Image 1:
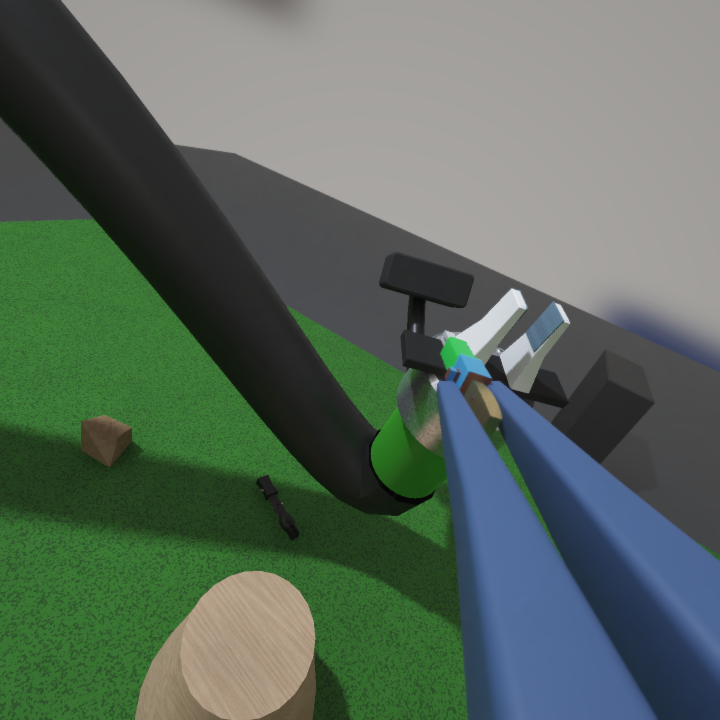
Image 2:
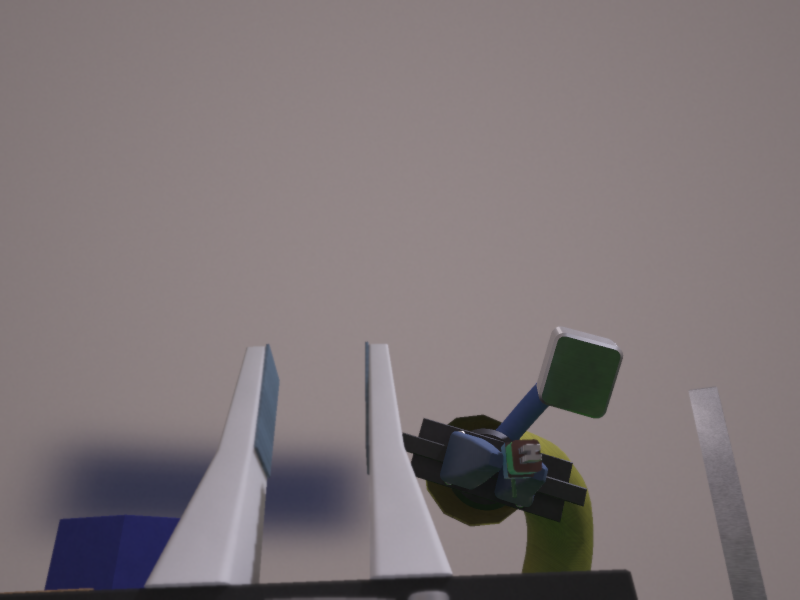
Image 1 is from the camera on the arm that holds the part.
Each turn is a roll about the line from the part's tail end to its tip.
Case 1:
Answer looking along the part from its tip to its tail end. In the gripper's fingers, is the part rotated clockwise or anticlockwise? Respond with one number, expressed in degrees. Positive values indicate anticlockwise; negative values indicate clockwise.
19.3
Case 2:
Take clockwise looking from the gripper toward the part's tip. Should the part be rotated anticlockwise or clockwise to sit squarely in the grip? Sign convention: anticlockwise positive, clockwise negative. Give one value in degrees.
19.3
